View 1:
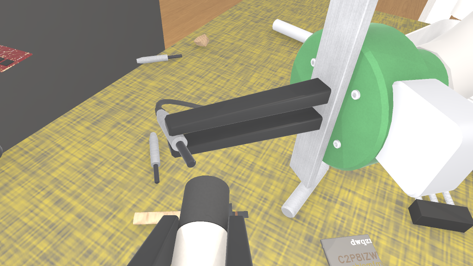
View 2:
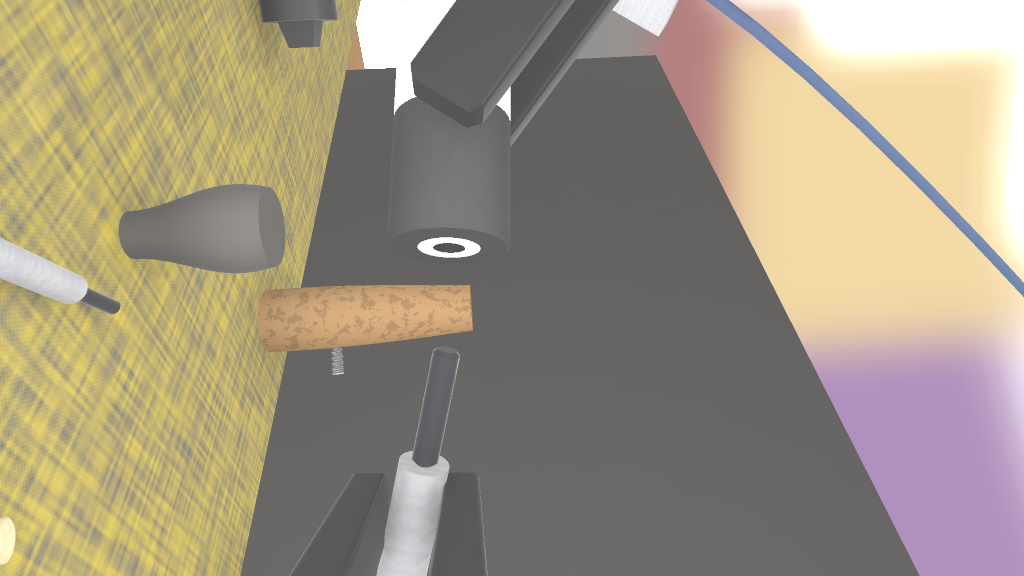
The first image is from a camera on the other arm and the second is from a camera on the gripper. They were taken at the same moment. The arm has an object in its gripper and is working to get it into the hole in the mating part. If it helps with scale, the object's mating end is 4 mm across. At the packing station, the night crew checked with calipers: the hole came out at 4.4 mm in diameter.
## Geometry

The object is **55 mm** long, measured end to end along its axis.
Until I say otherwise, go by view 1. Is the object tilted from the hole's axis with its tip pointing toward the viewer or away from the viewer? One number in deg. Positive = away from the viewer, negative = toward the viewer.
-15

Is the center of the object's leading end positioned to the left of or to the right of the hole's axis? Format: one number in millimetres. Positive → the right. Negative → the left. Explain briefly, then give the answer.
Tip at (192, 164), hole at (207, 189)
Gap along the axis ≈ 13.0 mm
Pushed straight in, it lands at (187, 189)
Its miss has a component of 19.3 px to the left
Scale that way ≈ 2.63 px/mm
Offset = 19.3 / 2.63 = 7.3 mm
So: -7.3
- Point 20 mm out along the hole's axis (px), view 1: (211, 152)
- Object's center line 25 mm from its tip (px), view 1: (175, 137)
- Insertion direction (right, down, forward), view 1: [-0.01, 0.65, -0.76]
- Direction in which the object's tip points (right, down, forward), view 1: [0.44, 0.44, -0.78]
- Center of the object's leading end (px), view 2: (447, 349)
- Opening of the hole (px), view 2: (449, 247)
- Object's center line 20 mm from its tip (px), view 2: (421, 474)
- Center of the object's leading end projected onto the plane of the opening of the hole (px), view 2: (449, 263)

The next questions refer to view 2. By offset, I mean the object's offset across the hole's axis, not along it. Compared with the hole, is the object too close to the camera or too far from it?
Too far

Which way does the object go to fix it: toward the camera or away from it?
Toward the camera, 7.4 mm.
